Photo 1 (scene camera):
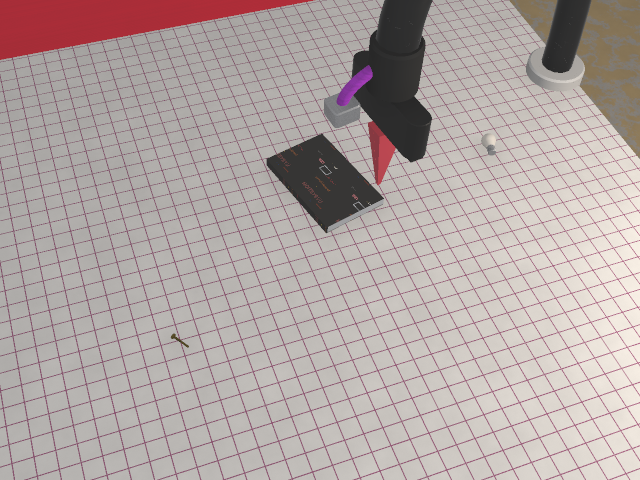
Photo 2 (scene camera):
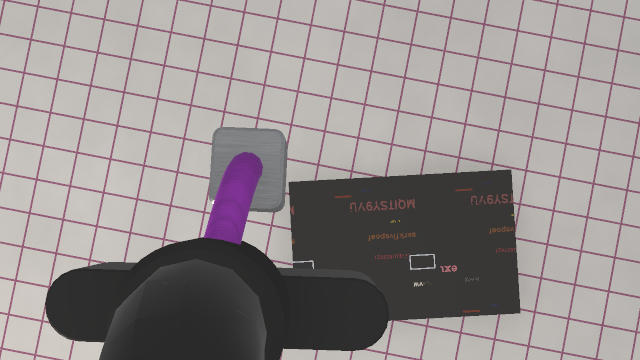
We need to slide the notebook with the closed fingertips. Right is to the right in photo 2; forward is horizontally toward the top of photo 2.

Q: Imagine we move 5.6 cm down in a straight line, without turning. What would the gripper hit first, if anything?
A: Nothing
